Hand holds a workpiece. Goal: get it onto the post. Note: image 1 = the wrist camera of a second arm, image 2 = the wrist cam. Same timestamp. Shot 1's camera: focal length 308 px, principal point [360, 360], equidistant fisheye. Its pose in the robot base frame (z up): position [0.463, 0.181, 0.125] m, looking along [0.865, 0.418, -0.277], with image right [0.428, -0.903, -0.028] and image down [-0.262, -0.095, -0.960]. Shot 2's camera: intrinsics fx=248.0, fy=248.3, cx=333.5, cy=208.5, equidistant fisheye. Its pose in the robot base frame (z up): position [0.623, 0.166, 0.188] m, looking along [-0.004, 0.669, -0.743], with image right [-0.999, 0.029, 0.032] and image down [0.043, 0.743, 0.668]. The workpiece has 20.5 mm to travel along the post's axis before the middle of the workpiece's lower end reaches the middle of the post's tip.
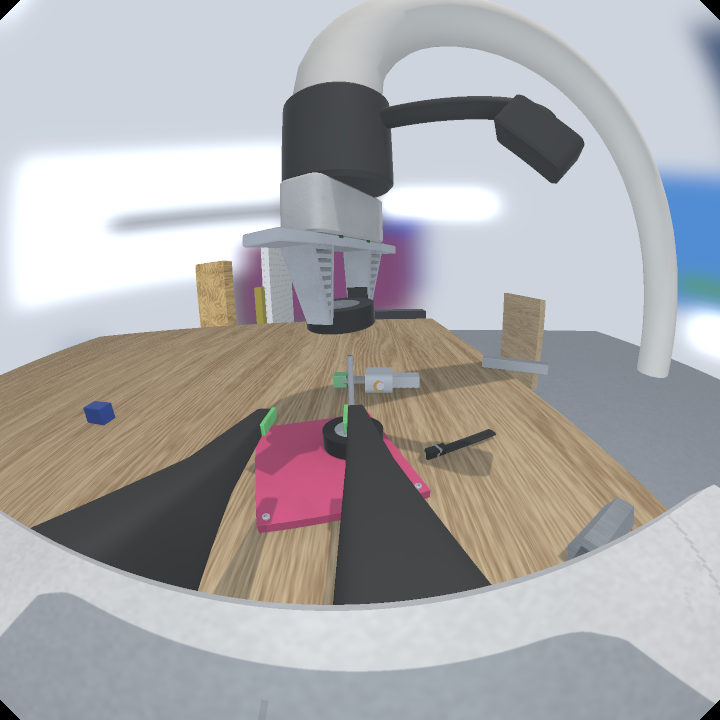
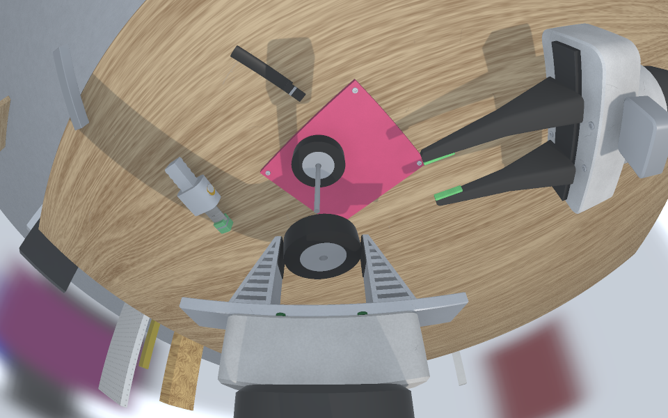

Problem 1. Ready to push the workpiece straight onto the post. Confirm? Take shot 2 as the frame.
No. Tilt the workpiece's tail end 7° to the left, pivoting on its leading end. Move the workpiece 3 mm to the left and 4 mm nearer to the camera. Then push it straight on.
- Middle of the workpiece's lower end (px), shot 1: [341, 324]
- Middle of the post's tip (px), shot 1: [349, 355]
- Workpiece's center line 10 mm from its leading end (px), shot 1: [339, 309]
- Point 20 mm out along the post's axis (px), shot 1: [348, 324]
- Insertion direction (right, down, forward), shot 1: [0.03, 0.96, 0.28]
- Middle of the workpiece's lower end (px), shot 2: [320, 240]
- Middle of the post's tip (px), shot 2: [316, 211]
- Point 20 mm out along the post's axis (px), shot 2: [316, 234]
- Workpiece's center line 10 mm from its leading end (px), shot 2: [322, 253]
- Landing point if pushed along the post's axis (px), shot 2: [320, 215]
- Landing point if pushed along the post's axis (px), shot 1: [342, 355]
